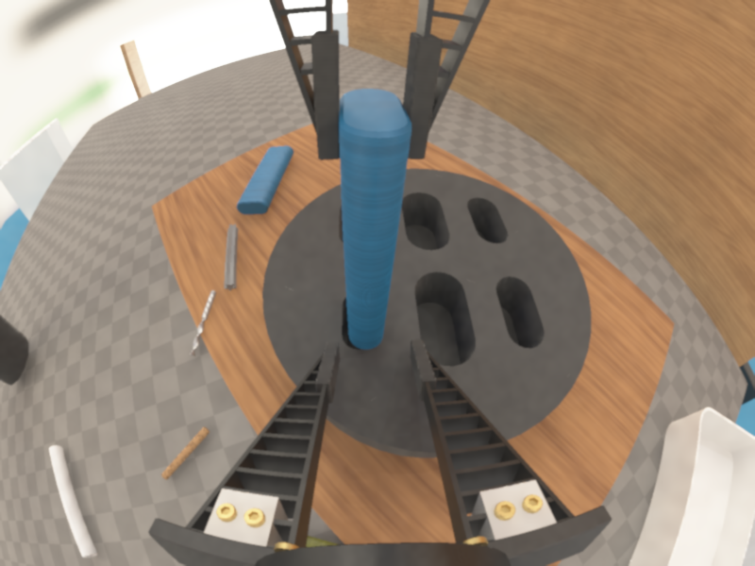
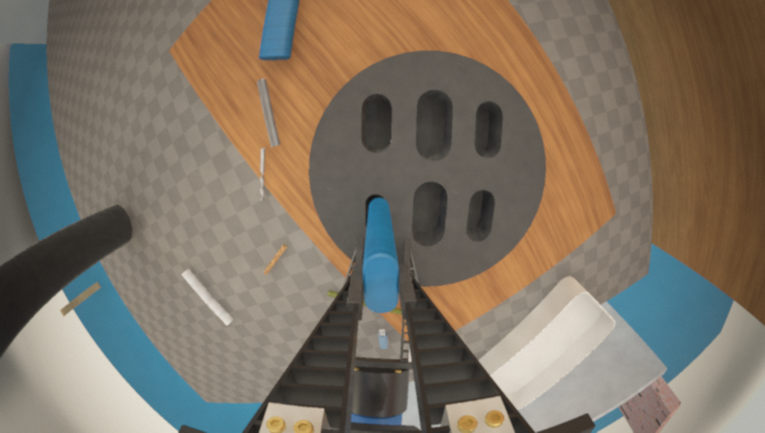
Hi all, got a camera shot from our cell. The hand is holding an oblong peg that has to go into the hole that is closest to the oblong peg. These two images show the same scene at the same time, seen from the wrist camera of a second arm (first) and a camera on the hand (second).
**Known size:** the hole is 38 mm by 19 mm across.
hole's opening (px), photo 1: [358, 319]
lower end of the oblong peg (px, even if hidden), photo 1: [364, 320]
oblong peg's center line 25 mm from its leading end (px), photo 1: [365, 295]
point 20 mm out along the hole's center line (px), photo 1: [356, 301]
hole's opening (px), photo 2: [375, 213]
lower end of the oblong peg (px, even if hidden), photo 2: [379, 217]
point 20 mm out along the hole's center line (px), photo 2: [374, 220]
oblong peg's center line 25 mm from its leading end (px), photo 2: [379, 226]
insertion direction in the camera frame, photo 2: [0.03, -0.32, 0.95]
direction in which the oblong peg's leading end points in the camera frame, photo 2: [-0.02, -0.30, 0.95]
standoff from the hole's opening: 3.2 mm
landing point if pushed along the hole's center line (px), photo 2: [379, 216]
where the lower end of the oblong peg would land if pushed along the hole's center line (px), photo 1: [365, 322]
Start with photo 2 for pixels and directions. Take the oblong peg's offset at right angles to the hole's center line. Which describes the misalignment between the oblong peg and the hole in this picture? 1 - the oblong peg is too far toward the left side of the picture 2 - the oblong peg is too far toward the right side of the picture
2
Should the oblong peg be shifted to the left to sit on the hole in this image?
Yes
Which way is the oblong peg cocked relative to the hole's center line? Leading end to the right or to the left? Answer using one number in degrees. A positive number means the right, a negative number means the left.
-3
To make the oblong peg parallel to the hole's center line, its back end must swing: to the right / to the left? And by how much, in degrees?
3 degrees left
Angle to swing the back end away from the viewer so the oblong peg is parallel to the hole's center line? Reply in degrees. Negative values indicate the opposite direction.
+1
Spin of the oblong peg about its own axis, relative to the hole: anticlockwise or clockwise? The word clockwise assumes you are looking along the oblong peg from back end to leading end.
anticlockwise
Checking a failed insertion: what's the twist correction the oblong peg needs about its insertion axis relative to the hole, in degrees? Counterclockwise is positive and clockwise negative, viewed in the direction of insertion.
-2°
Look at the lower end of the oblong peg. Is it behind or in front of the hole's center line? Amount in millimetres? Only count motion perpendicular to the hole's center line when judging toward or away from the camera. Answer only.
1.9 mm behind
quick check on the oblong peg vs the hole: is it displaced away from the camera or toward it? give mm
away from the camera, 1.9 mm
